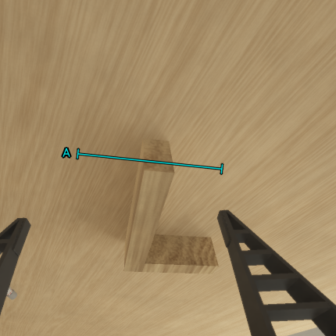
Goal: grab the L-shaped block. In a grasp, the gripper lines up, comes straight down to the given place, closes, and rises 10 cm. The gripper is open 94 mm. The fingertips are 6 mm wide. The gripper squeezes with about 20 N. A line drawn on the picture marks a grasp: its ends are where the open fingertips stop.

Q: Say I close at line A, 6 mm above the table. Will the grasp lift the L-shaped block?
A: Yes
